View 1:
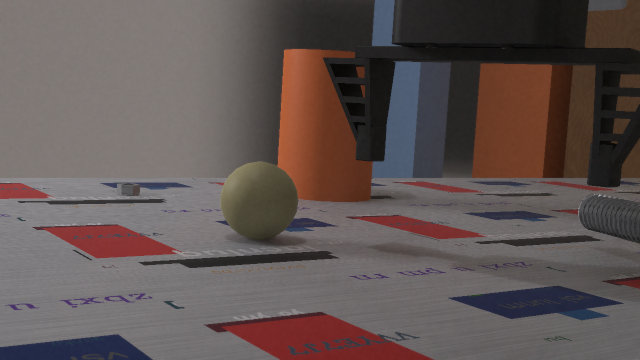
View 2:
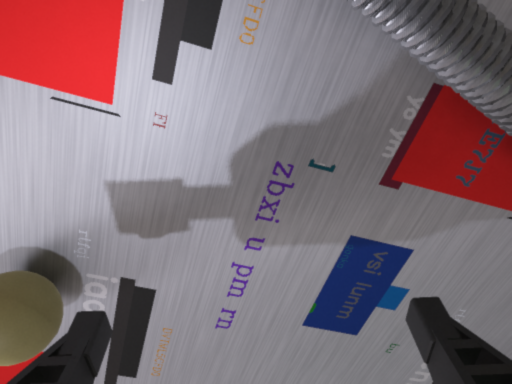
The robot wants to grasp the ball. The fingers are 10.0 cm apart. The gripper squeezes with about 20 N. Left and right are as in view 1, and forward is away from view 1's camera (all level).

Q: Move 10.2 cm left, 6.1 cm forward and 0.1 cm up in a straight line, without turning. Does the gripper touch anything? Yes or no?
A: No
